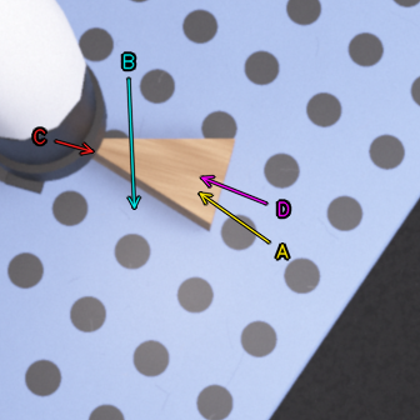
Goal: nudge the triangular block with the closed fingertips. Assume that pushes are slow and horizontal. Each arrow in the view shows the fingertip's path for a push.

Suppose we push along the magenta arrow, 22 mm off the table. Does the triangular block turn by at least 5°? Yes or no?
No
